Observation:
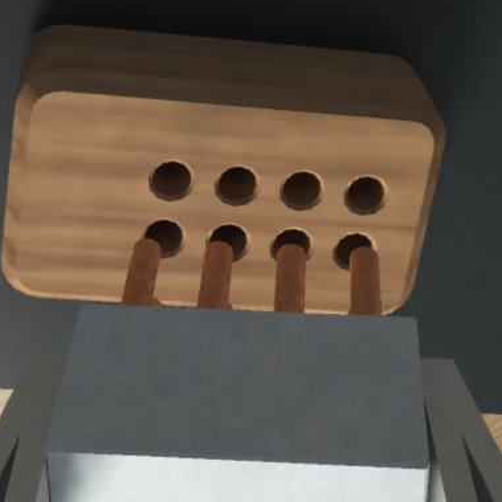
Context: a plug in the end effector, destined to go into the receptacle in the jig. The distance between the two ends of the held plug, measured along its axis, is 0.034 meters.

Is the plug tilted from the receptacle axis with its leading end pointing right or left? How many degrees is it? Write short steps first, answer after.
Leading end at x=254, y=283
20 mm back along its center line: x=244, y=413
If it were straight, that would be at x=278, y=398
The difference has a component of 36.4 px left
At about 10.26 px/mm, that's 36.4 / 10.26 = 3.5 mm
Its tail end leans asin(3.5 / 20) = 10° that way, so its leading end points right
=> Right, 10 degrees
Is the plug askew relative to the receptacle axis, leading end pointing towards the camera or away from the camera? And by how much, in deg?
Towards, 3 degrees
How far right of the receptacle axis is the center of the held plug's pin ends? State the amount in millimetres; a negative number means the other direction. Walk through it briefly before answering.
Leading end at x=254, y=283, receptacle at x=265, y=216
Gap along the axis ≈ 14.1 mm
Pushed straight in, it lands at x=241, y=218
Its miss has a component of 23.3 px left
Scale that way ≈ 8.19 px/mm
Offset = 23.3 / 8.19 = 2.8 mm
=> -2.8
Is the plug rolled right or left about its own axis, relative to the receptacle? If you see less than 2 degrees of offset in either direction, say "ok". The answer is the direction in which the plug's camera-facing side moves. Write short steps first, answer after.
Across its leading end, its midline runs from x=137, y=278 to x=373, y=287
Matched to the receptacle, that would run from x=138, y=264 to x=371, y=301
So it's rolled about 8° left
=> Left
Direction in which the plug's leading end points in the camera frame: [0.06, -0.43, 0.90]
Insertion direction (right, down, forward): [-0.10, -0.35, 0.93]
